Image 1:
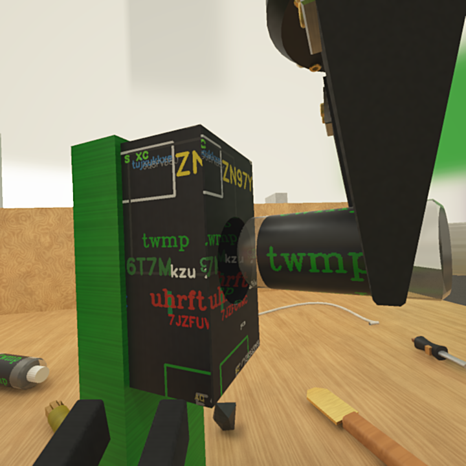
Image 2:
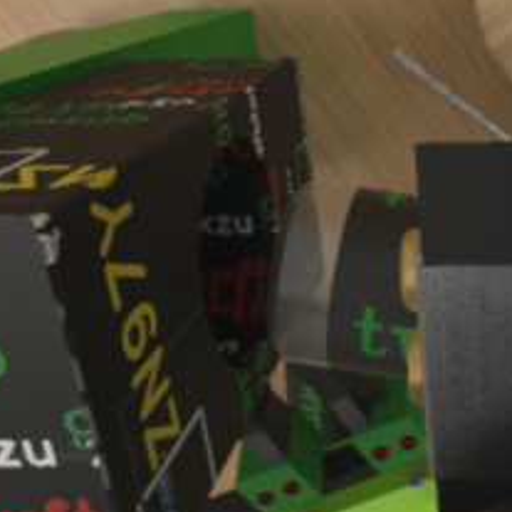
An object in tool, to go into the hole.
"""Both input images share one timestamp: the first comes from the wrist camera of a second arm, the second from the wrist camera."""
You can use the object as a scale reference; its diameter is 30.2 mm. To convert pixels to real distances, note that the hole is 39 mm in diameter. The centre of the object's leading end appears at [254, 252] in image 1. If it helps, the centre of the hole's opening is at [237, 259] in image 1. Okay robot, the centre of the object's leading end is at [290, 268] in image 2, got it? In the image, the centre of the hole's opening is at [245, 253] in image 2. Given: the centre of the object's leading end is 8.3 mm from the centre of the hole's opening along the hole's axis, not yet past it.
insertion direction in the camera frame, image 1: [-0.92, 0.04, 0.39]
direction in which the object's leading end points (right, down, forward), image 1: [-0.84, 0.06, 0.54]

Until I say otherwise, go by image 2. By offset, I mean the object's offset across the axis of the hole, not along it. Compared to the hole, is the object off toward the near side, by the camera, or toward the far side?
Toward the near side, 3 mm.

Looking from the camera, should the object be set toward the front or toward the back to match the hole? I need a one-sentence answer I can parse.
It should be set toward the back.
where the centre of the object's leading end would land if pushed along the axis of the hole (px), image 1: [236, 252]

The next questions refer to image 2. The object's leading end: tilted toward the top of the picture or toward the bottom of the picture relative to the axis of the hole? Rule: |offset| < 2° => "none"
up

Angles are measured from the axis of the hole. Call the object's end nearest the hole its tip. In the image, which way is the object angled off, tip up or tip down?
Tip up
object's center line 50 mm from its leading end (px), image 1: [386, 249]

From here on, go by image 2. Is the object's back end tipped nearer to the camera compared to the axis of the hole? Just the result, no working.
no

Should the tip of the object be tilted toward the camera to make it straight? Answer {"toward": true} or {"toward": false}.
{"toward": false}
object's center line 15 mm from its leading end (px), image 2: [379, 282]
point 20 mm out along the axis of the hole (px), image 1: [281, 259]
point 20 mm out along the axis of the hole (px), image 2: [363, 251]
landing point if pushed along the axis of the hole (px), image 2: [240, 268]

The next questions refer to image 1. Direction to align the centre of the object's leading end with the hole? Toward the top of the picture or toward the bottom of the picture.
down

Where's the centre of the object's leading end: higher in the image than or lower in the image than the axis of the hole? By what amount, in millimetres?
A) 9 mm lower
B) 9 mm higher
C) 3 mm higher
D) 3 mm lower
C
